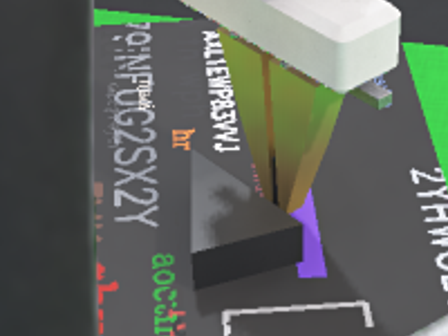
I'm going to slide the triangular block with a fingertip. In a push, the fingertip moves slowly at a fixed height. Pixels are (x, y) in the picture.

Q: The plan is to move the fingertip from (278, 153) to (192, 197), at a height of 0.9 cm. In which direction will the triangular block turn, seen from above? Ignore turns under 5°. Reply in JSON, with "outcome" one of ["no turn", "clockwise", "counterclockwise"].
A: {"outcome": "counterclockwise"}
